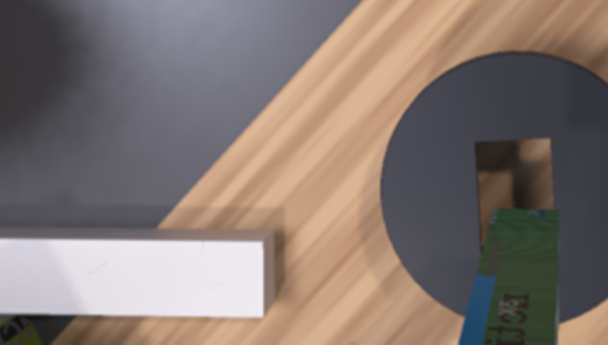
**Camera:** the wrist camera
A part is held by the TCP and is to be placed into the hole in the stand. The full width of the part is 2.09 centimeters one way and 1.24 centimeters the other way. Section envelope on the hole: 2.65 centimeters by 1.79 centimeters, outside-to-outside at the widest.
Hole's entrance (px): x=515, y=195
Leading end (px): x=526, y=262
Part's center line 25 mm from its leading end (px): x=517, y=334
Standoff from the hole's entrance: 36 mm
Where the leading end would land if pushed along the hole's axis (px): x=527, y=199
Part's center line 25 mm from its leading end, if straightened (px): x=524, y=330

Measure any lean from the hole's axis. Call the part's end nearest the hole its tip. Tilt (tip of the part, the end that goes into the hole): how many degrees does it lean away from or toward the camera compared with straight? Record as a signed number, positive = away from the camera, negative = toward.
-2°

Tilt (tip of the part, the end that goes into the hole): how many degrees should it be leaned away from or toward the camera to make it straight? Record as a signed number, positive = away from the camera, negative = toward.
2°

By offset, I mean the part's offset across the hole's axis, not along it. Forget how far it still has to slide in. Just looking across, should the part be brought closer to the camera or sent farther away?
closer

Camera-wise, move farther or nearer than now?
Nearer

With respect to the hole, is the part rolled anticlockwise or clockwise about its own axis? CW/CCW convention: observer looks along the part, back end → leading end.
Clockwise

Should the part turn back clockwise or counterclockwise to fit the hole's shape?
counterclockwise
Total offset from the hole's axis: 3 mm
